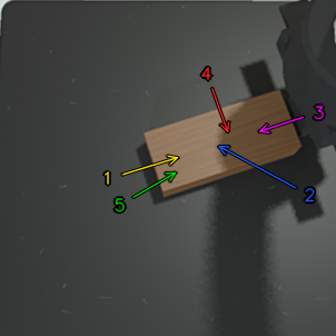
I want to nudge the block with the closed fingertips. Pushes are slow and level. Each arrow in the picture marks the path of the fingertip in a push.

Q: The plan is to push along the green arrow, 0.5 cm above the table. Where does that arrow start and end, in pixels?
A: From (133, 197) to (175, 172)

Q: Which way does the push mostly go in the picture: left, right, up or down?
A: right

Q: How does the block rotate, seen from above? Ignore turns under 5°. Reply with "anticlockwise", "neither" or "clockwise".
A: neither
